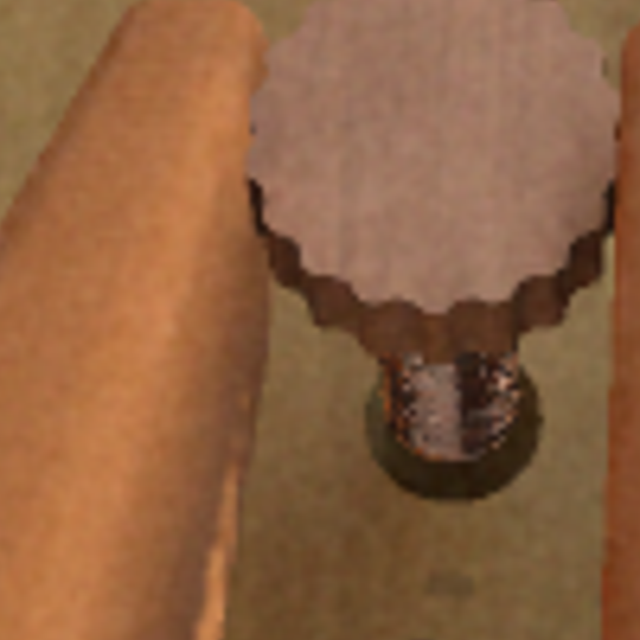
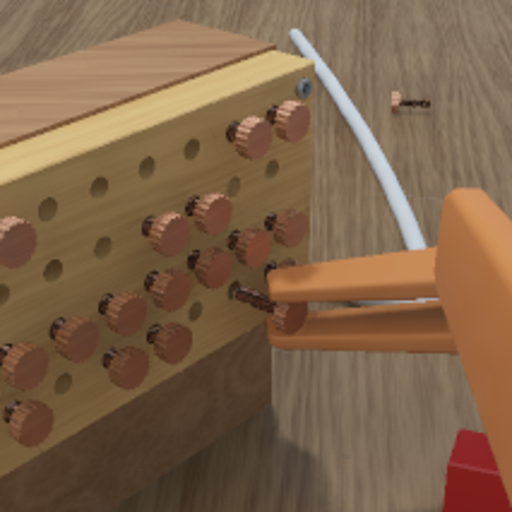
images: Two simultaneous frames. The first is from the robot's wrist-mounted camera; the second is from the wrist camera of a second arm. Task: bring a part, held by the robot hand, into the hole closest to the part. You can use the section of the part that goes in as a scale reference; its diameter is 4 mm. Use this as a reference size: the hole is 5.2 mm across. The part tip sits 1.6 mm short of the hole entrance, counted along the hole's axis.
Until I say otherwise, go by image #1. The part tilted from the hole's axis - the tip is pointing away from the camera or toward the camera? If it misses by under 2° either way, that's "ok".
ok

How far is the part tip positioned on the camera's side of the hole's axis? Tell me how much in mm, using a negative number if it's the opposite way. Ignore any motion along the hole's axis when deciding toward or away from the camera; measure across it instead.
0
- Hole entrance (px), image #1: (453, 419)
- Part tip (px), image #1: (452, 401)
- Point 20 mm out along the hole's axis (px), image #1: (434, 131)
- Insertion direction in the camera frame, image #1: [-0.03, 0.37, 0.93]
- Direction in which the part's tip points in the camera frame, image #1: [-0.03, 0.37, 0.93]
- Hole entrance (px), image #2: (234, 290)
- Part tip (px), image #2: (239, 292)
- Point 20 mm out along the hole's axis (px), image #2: (295, 316)
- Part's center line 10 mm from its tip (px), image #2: (269, 305)
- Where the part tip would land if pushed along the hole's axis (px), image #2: (234, 290)
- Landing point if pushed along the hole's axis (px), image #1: (453, 421)

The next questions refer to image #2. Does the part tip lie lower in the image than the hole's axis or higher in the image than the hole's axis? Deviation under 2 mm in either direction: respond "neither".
neither
